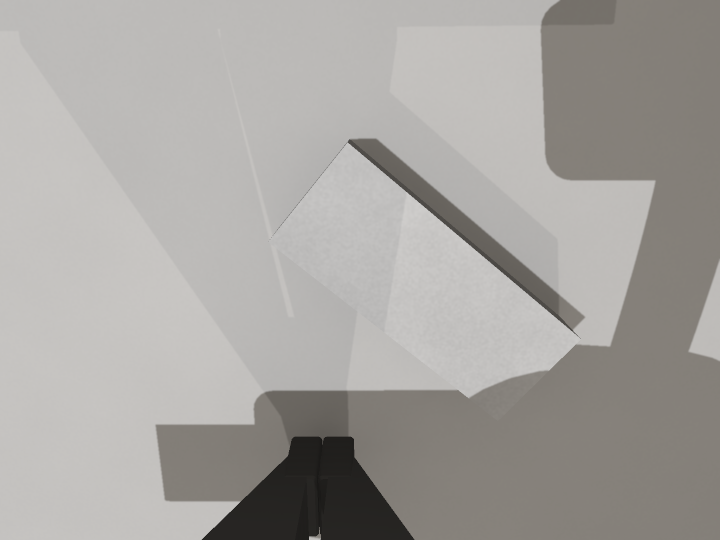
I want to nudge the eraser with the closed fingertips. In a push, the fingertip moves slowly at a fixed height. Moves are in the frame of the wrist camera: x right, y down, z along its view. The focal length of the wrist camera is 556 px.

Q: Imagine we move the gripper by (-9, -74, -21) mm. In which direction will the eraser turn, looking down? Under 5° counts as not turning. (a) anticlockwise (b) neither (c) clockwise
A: c

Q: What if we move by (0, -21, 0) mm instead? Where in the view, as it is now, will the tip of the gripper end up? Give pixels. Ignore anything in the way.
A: (323, 371)
